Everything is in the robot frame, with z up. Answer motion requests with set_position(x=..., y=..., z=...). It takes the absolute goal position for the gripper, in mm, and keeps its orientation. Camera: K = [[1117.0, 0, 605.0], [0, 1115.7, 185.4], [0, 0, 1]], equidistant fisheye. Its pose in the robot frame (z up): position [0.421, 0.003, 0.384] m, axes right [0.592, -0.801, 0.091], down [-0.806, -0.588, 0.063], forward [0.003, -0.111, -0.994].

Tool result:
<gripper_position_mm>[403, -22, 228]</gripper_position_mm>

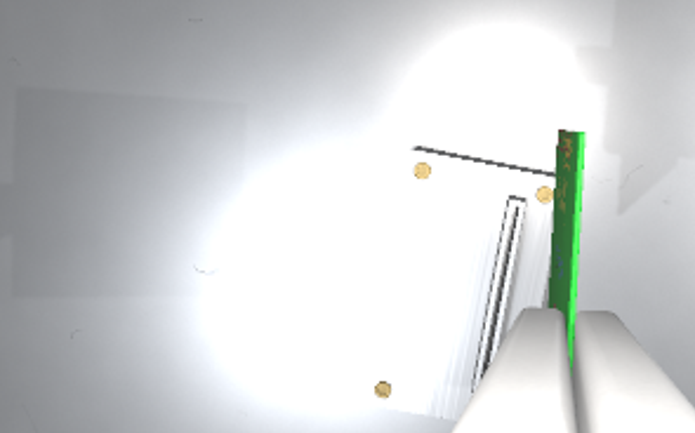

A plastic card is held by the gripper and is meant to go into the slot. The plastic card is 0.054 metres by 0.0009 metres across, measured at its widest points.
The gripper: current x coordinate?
403 mm
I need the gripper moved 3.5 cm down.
set_position(x=403, y=-22, z=193)
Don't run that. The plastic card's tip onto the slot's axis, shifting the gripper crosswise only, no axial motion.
set_position(x=377, y=-26, z=228)
